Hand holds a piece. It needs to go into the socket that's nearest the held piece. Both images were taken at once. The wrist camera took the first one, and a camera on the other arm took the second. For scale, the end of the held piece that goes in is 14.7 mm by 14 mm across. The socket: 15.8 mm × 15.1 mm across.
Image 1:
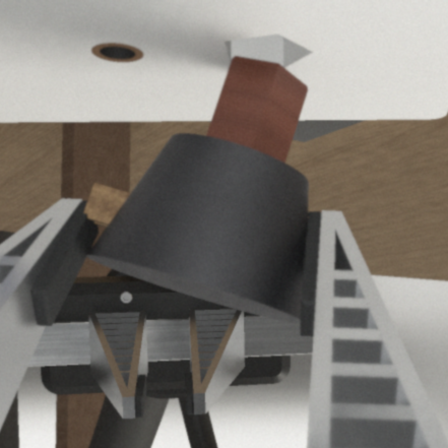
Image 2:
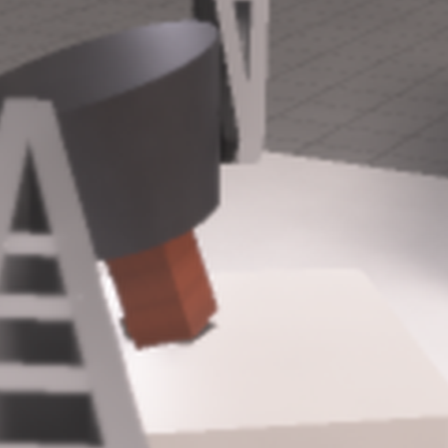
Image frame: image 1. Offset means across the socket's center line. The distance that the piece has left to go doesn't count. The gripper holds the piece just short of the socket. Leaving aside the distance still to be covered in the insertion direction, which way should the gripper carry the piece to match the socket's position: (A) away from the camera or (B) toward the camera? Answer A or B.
B
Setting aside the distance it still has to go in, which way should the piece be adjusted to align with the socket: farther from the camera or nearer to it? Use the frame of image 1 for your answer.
Nearer
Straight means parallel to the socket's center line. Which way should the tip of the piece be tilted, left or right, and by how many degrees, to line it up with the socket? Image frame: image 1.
Left, 18 degrees
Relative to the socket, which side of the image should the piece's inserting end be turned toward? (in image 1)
Left
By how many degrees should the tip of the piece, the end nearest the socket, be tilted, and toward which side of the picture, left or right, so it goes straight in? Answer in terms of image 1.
18° to the left
